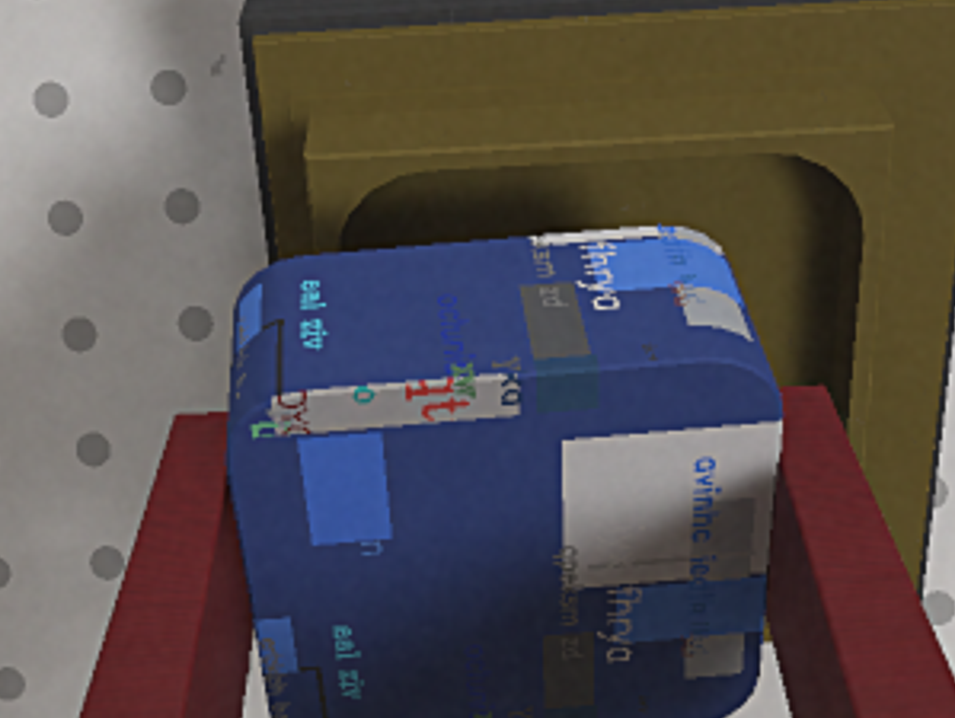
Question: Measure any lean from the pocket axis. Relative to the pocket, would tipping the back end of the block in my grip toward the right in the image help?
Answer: No
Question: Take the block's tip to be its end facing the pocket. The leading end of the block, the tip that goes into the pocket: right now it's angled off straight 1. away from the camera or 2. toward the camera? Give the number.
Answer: 2
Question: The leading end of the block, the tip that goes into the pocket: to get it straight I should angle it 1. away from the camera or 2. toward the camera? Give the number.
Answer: 1
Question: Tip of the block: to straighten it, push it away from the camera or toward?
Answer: Away
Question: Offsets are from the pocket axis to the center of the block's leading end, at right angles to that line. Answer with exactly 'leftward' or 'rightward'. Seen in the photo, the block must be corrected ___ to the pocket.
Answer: rightward
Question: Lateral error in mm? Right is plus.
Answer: -11.9 mm
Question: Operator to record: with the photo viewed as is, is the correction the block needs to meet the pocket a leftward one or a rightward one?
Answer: Rightward
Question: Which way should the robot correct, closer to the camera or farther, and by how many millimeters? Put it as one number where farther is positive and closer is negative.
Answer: +3.4 mm
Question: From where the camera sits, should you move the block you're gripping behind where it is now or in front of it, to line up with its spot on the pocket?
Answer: Behind
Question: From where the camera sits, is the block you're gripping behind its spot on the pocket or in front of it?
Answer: In front
